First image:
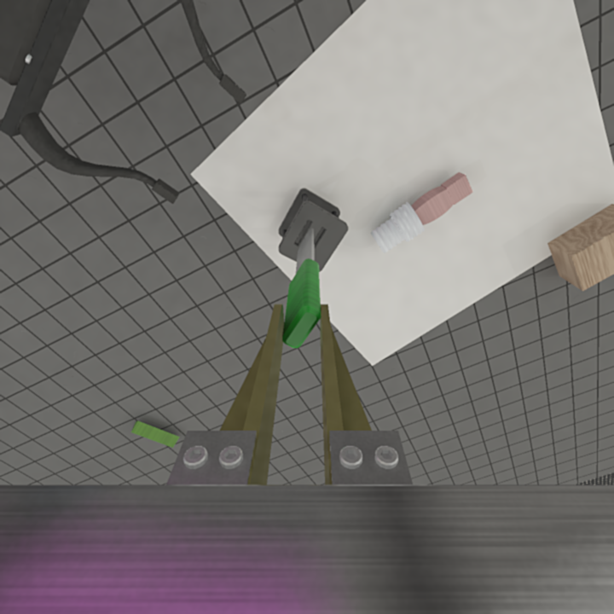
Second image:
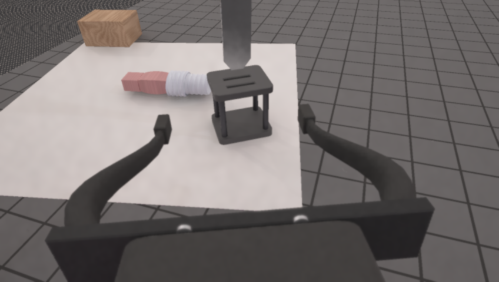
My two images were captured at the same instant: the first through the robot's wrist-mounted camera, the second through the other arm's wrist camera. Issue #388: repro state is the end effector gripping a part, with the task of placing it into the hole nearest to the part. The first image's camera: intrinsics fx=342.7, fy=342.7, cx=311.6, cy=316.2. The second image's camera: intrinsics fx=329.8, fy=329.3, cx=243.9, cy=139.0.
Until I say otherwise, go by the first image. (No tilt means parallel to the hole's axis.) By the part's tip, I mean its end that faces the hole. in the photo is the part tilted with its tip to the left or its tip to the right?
right

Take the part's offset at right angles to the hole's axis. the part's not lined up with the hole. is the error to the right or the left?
to the right

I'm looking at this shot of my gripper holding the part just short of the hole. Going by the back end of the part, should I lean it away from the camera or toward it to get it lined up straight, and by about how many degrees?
Away from the camera, 3°

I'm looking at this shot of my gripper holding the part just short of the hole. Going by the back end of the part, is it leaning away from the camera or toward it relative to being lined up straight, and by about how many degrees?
Toward the camera, 3°

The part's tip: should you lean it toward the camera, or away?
toward

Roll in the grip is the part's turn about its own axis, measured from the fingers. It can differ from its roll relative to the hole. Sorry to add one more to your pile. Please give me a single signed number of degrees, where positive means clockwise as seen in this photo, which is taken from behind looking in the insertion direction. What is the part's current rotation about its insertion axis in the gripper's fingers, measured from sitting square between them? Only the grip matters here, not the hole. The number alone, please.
31

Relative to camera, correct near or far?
Far

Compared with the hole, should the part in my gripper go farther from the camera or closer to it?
It should go farther from the camera.

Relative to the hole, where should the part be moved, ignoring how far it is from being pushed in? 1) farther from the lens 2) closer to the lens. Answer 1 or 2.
1
